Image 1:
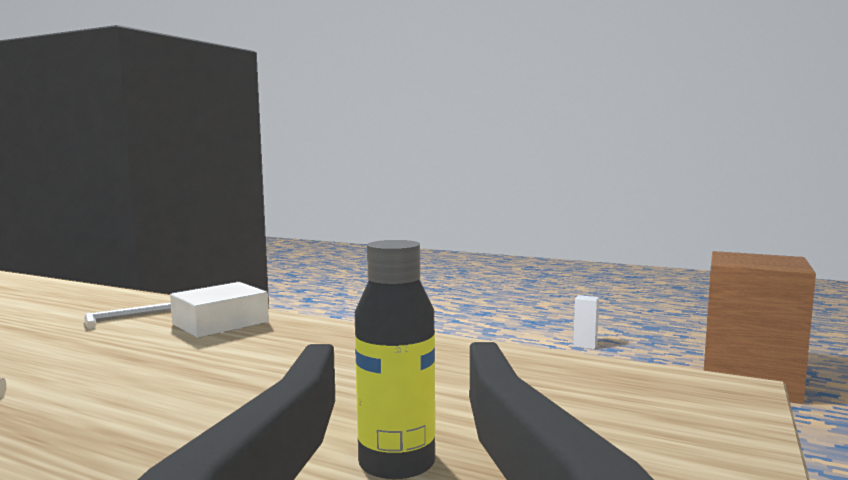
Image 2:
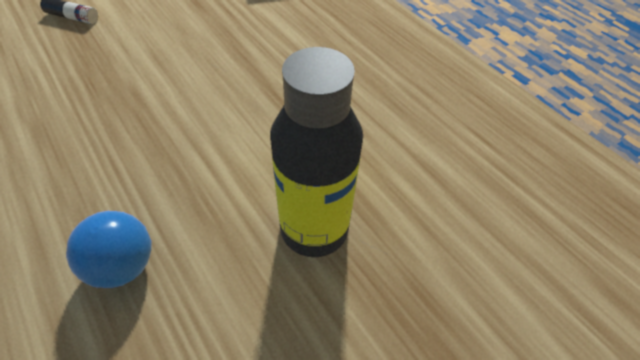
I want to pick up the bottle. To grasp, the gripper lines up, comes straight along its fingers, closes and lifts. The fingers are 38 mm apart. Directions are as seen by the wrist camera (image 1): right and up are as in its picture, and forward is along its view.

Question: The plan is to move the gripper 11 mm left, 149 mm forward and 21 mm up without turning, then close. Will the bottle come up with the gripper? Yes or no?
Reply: Yes

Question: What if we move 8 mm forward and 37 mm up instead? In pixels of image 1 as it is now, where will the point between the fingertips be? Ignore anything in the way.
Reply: (403, 240)

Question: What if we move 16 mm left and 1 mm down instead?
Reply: (344, 376)

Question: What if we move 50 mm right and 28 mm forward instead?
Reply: (556, 354)

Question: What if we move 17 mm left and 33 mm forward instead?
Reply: (356, 352)

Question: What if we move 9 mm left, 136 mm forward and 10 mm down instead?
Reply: (393, 335)

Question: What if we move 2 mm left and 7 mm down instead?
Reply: (393, 397)

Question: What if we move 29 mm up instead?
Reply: (402, 269)
